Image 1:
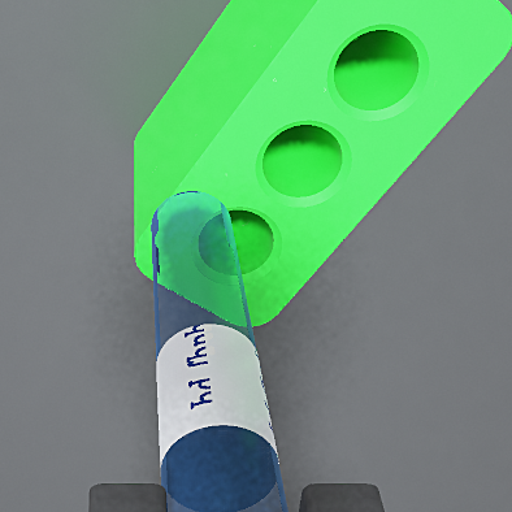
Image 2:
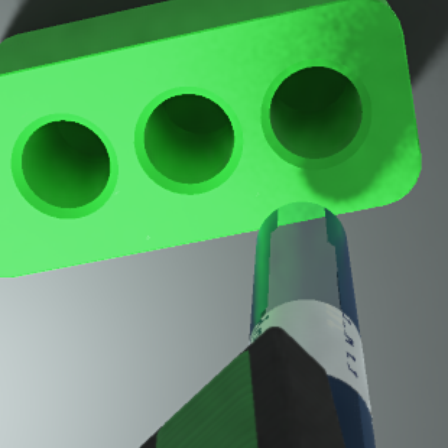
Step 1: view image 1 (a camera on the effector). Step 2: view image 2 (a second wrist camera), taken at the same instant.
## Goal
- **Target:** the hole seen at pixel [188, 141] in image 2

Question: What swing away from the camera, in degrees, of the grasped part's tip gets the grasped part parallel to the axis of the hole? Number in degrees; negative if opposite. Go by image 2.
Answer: +0.6
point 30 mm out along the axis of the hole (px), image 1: (327, 232)
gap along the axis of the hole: 17.8 mm
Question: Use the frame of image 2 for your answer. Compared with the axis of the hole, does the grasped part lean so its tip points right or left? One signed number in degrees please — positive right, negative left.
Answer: +0.7
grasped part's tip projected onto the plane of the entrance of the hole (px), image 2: (299, 215)
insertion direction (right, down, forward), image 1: [0.00, -0.53, 0.85]
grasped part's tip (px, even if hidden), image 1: (190, 224)
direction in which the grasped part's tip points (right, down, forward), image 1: [0.00, -0.51, 0.86]
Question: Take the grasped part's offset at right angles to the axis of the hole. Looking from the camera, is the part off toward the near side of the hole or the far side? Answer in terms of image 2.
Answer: Far side
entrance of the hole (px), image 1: (303, 165)
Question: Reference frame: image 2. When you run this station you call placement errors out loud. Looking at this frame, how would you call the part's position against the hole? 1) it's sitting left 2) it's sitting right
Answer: 2
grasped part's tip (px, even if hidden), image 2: (301, 243)
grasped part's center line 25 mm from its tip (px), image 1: (198, 288)
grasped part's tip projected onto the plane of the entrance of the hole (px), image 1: (186, 186)
